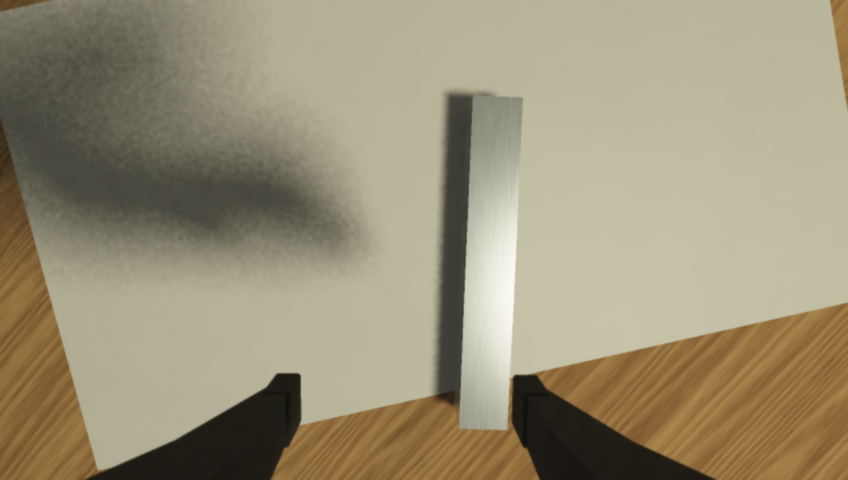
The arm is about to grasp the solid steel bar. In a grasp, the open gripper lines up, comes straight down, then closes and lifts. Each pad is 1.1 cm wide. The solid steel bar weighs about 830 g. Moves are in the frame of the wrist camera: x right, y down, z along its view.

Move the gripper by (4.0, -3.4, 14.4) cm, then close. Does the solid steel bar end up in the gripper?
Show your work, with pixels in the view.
Open fingertips: (439, 255) and (548, 257)
Their height above the table: 0.3 cm
Way in: clear.
The fingers overlap it by 2.6 cm from their tips.
Width at the pads: 2.2 cm
Once gripped, the pads press on it head-on.
Weight: about 830 g
Center of mass: (486, 262), 0.2 cm horizontally from the middle of where it's gripped
The pads can hold that.
Answer: Yes
